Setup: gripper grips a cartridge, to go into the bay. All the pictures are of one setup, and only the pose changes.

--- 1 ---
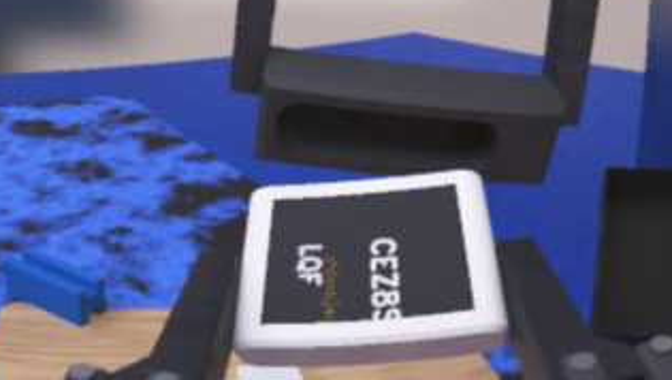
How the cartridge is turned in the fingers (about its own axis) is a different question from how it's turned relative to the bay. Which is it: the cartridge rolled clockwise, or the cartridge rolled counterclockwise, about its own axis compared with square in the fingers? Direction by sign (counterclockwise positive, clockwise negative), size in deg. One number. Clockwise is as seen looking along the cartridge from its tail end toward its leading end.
5.1
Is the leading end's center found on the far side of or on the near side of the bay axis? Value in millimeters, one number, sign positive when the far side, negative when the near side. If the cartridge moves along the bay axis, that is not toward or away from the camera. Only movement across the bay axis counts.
6.1
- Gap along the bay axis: 16.4 mm

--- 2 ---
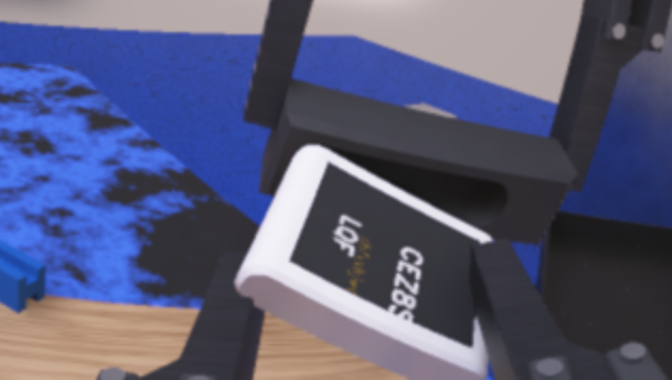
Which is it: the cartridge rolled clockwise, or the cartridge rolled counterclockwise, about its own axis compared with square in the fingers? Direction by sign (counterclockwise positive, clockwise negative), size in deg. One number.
-31.6
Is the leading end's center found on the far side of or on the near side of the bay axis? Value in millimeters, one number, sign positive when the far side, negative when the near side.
0.6
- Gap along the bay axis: 6.3 mm

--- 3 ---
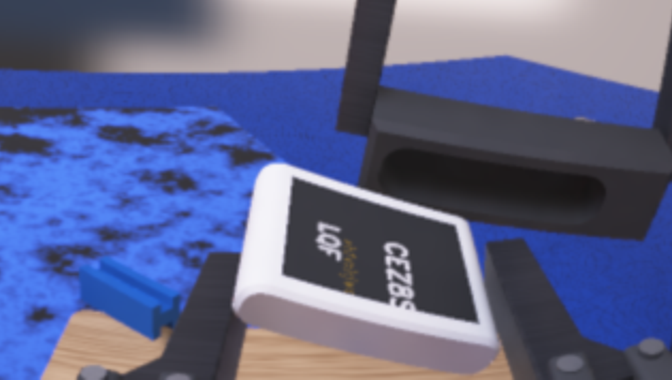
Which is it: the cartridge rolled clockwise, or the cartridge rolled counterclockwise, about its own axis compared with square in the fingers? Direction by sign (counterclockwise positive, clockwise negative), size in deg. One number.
-24.9
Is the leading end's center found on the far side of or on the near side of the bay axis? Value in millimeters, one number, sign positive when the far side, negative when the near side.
3.9
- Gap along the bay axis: 6.4 mm

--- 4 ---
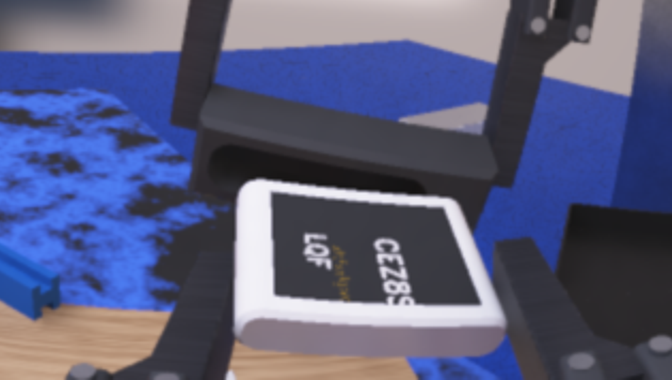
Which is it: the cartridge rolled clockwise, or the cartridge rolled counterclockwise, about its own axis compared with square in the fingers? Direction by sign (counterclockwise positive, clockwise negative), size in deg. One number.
-14.9
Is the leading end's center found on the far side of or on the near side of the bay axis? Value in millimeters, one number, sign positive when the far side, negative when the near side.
-2.8
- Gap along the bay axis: 13.2 mm

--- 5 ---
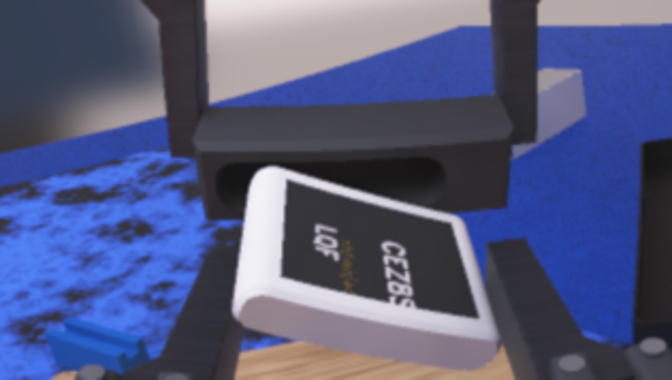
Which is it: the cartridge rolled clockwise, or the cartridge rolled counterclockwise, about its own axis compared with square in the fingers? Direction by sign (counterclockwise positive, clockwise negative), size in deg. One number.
-23.6
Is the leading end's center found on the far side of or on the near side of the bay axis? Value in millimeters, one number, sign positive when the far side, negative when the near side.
4.0
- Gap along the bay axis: 6.2 mm
